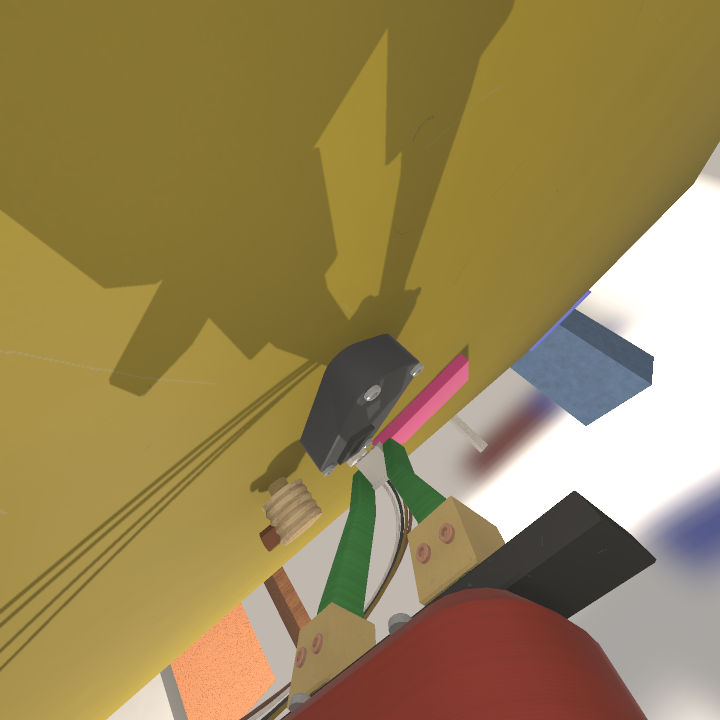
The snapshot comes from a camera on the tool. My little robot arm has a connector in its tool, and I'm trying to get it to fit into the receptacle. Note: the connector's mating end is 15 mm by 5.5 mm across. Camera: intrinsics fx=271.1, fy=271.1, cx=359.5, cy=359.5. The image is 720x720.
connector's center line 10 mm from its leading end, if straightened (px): [381, 470]
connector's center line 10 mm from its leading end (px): [381, 469]
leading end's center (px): [367, 452]
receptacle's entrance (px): [357, 447]

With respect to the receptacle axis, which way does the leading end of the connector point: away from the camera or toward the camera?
toward

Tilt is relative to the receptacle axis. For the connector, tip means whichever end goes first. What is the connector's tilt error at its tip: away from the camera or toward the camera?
The tip is off by 14.1° toward the camera.

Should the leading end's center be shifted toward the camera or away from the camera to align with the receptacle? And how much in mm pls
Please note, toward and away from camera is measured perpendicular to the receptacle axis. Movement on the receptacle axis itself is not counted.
Unclear from this view: probably between 1.0 mm toward and 10.0 mm away. A closer look or another angle would help.
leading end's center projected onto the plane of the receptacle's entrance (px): [360, 444]

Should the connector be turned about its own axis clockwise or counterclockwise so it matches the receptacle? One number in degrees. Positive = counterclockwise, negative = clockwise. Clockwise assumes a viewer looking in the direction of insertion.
28.4
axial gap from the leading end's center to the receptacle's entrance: 5.3 mm

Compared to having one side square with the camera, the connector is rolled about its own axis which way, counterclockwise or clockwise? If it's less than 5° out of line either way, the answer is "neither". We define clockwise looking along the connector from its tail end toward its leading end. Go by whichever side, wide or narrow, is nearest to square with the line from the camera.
counterclockwise
